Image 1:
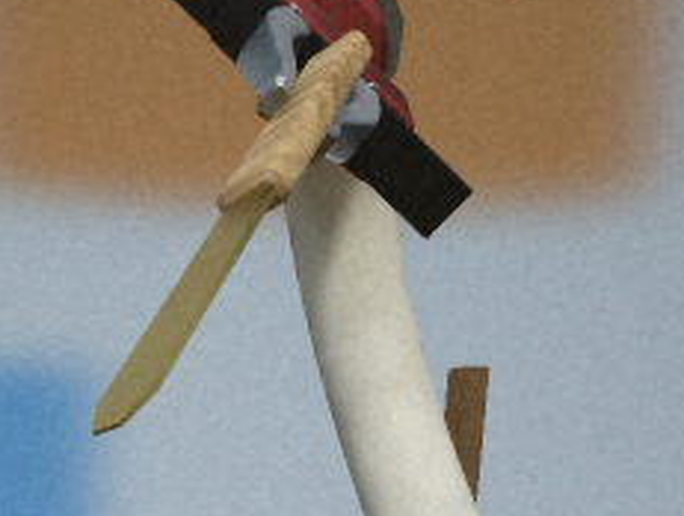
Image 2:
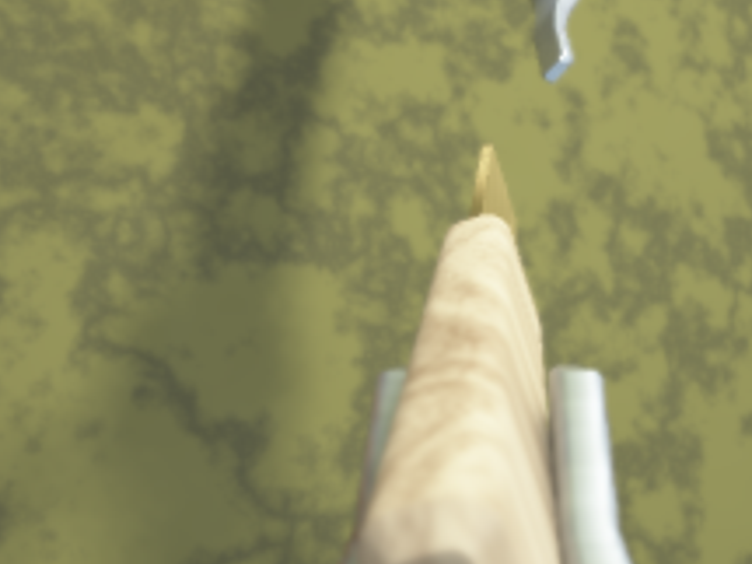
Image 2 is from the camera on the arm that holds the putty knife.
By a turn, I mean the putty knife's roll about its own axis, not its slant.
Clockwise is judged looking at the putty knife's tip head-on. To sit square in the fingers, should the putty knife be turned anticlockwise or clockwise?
Anticlockwise
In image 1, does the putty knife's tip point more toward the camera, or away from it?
Toward
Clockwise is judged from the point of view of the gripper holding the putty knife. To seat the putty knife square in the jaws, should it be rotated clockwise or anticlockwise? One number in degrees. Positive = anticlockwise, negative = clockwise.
-17
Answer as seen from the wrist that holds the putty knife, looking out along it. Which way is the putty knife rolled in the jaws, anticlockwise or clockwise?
Anticlockwise
